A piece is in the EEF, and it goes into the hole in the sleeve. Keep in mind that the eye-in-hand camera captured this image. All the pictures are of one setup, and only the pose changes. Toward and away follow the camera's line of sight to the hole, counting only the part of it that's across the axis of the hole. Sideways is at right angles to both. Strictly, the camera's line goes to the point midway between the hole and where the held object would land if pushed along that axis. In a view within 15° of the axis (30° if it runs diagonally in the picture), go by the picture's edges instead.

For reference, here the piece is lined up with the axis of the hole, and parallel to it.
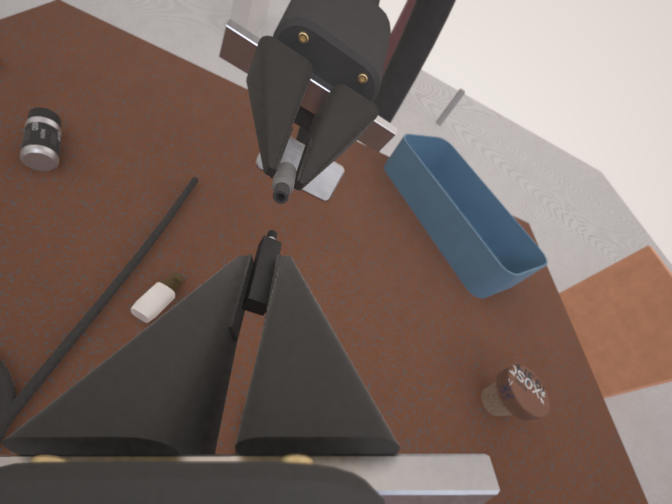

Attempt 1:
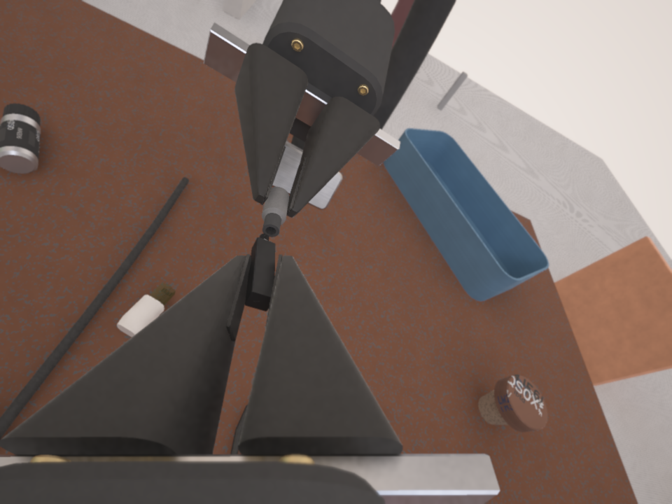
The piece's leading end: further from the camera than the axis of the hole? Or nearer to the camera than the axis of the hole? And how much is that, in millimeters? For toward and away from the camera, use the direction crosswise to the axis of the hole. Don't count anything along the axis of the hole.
1 mm nearer
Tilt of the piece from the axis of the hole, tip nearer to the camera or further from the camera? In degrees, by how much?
11.0 degrees further
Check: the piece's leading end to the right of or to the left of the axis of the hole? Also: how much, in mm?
2 mm left
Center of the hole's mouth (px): (270, 230)

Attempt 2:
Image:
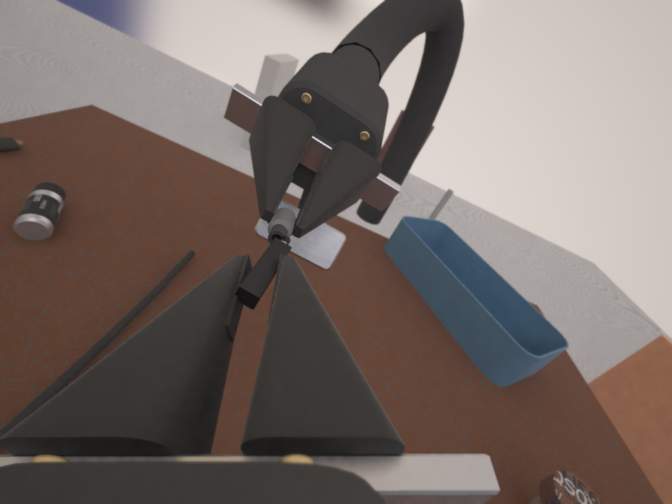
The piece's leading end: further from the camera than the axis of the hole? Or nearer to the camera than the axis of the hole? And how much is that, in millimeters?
1 mm nearer
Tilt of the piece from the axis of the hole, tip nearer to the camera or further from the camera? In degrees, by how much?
10.8 degrees nearer
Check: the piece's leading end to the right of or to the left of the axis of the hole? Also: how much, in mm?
3 mm right
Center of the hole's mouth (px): (276, 239)

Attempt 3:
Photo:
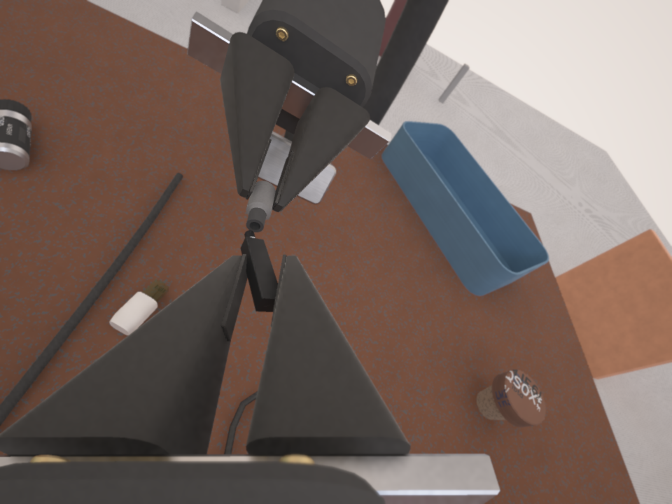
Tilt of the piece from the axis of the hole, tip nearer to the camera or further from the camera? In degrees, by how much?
8.6 degrees further
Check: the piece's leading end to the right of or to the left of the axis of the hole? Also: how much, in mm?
1 mm left
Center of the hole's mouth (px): (254, 226)

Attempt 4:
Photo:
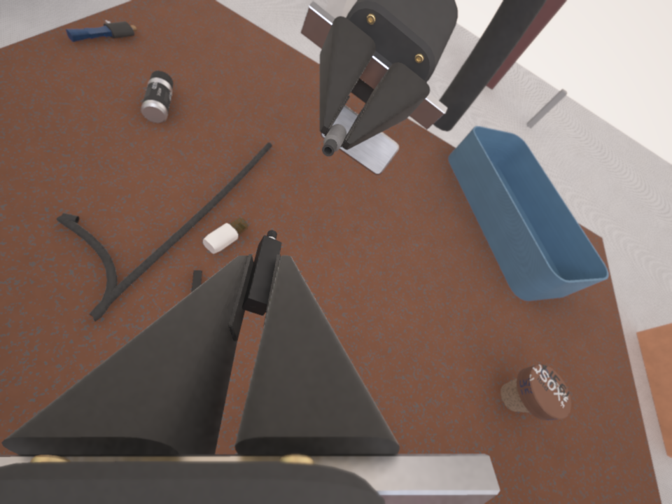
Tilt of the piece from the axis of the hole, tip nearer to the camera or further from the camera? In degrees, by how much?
8.3 degrees further
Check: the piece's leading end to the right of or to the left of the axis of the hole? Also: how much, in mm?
3 mm left
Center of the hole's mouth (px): (328, 150)

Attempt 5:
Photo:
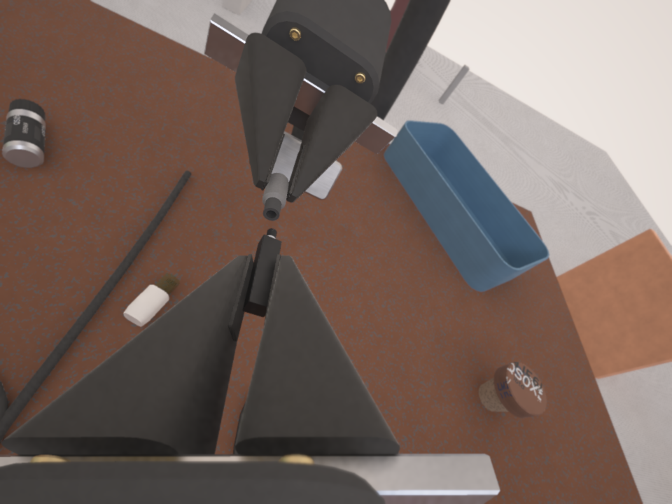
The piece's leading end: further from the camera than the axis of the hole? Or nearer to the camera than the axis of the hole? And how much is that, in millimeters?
3 mm nearer
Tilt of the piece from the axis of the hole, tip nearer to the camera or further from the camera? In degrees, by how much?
0.0 degrees
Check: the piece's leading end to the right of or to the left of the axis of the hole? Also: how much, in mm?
2 mm right
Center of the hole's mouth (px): (271, 214)

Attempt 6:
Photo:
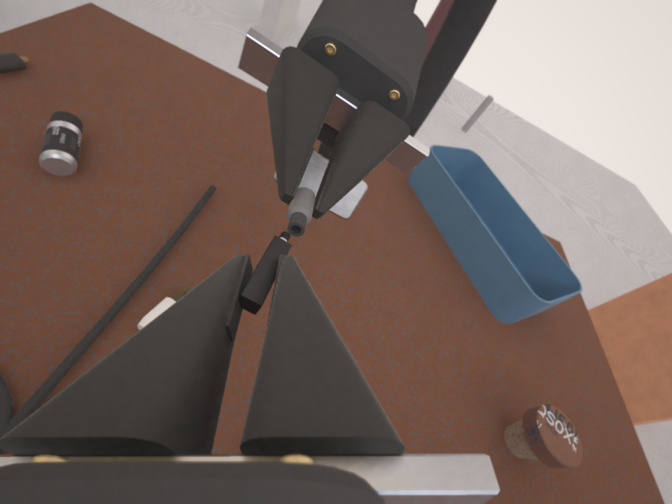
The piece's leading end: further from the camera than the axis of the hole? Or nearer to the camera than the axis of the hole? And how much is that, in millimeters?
1 mm further
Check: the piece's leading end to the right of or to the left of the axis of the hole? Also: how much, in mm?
3 mm left
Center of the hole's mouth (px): (295, 229)

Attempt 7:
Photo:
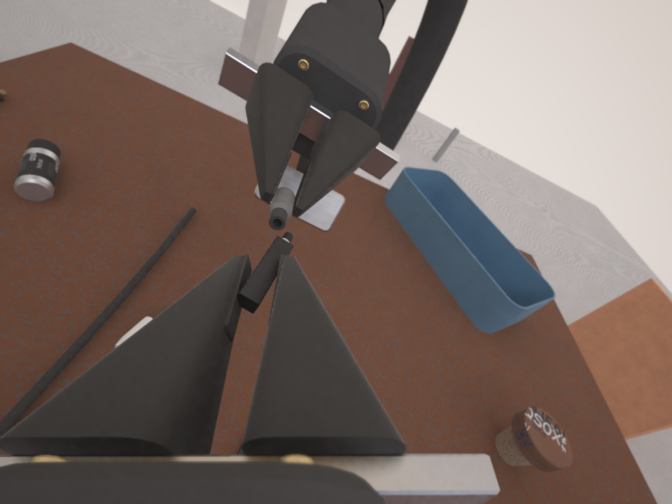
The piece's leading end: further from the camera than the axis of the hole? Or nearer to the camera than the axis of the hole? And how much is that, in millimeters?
2 mm nearer
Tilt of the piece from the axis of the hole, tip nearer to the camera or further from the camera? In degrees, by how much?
7.5 degrees nearer
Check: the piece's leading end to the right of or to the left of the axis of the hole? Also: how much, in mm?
5 mm right
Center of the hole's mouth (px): (277, 223)
